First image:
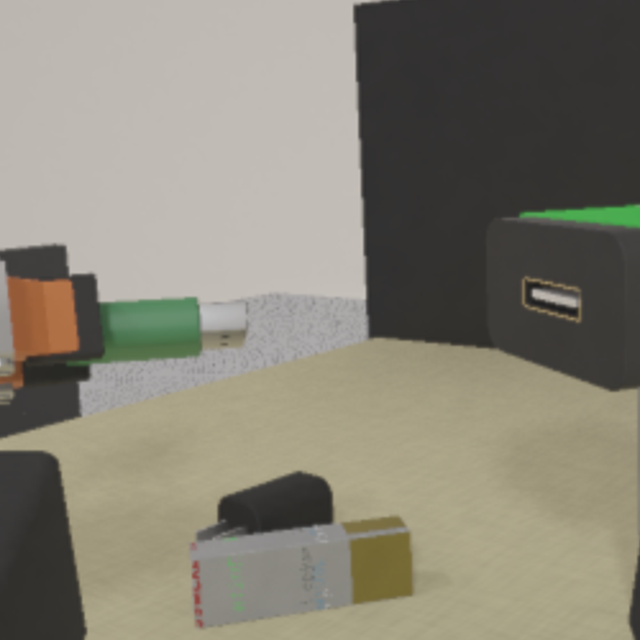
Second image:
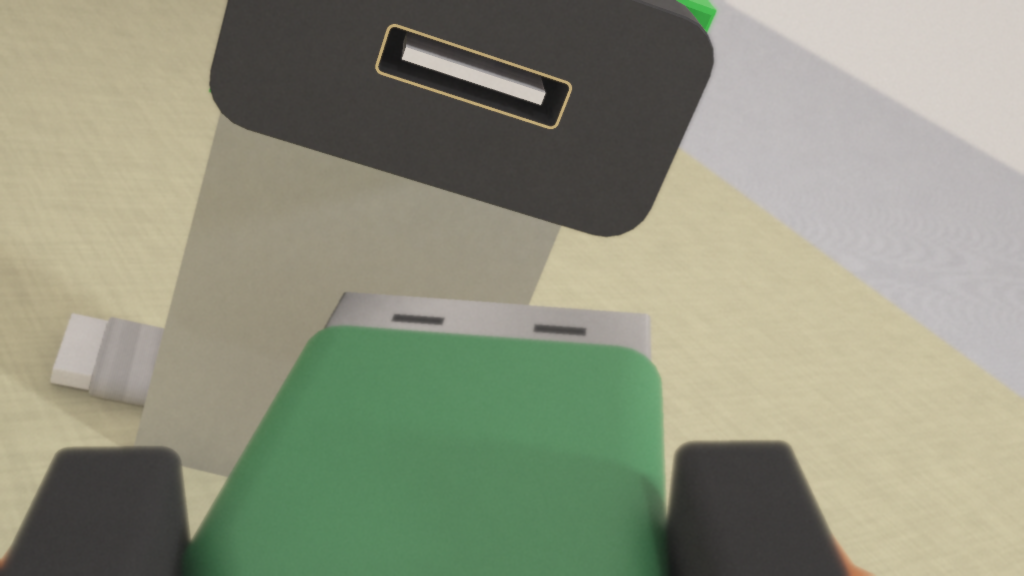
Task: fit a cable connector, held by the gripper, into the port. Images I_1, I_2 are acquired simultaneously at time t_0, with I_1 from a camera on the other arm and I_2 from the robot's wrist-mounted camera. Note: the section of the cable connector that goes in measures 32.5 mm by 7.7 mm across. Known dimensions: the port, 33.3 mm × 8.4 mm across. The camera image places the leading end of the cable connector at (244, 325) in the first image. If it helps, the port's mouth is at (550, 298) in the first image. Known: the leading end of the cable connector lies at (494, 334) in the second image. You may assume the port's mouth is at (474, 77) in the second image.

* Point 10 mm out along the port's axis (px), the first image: (521, 301)
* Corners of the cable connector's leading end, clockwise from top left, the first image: (246, 300), (248, 330), (243, 347), (241, 320)
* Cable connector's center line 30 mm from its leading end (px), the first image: (128, 332)
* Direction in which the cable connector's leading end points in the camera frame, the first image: [0.97, -0.06, 0.22]
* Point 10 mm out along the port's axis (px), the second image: (476, 95)
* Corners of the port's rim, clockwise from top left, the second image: (391, 25), (570, 85), (554, 127), (376, 70)
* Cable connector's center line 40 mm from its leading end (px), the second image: (432, 569)
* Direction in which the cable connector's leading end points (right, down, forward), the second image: [0.10, -0.40, 0.91]
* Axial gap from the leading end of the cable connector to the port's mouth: 92.6 mm
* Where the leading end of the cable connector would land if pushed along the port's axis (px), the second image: (468, 71)
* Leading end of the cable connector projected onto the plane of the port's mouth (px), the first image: (548, 295)
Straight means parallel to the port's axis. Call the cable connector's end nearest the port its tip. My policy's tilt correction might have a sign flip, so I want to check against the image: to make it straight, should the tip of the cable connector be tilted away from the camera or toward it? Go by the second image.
The tip should be tilted toward the camera.
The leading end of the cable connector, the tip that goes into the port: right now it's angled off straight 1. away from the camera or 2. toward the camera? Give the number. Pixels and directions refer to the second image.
1
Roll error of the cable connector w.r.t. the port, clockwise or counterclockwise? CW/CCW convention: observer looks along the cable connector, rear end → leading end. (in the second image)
Counterclockwise
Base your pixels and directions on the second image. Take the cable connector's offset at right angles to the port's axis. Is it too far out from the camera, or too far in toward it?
Too far in toward the camera, 1.3 mm.
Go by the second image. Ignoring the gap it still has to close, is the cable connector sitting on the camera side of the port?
Yes
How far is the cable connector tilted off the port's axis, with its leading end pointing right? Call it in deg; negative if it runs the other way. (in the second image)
+9
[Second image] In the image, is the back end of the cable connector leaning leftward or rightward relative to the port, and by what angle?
Leftward, 9°
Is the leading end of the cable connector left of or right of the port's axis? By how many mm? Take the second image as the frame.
Left, 0.9 mm
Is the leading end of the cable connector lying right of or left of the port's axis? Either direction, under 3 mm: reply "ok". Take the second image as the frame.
ok
